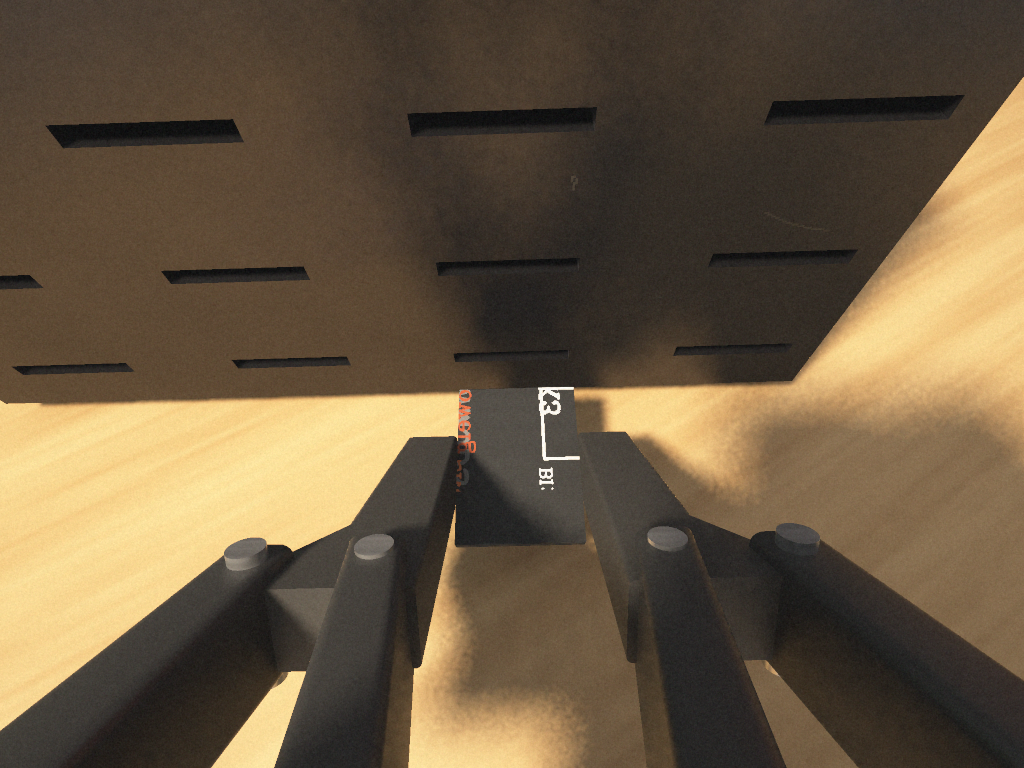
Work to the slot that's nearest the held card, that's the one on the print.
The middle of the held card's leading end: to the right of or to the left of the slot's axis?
right

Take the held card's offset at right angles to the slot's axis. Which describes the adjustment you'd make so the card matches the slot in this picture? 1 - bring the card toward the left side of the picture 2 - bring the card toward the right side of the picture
1

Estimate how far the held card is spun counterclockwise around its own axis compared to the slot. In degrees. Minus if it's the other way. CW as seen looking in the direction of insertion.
0

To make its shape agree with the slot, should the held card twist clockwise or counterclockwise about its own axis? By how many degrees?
0°

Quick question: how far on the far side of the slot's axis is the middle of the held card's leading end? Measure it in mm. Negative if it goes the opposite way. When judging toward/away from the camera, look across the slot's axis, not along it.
0.8

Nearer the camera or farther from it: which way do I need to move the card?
Nearer the camera.

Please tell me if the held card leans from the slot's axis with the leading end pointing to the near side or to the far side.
near side

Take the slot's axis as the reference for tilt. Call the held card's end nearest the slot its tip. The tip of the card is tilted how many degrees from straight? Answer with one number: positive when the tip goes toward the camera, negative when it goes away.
+6°

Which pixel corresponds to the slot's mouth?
(511, 356)

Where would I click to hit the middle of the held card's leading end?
(516, 389)

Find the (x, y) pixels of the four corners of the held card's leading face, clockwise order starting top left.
(459, 389), (573, 386), (572, 390), (460, 393)

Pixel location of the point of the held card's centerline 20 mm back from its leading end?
(518, 481)

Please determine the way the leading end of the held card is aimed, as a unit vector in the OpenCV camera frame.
[-0.02, -0.89, 0.46]

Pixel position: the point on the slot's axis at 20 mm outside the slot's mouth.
(513, 437)

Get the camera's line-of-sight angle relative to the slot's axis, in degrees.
53

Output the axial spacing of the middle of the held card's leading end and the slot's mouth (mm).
8.3

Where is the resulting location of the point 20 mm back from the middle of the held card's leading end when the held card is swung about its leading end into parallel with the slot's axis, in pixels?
(518, 477)

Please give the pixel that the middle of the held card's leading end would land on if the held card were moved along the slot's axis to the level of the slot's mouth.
(515, 358)
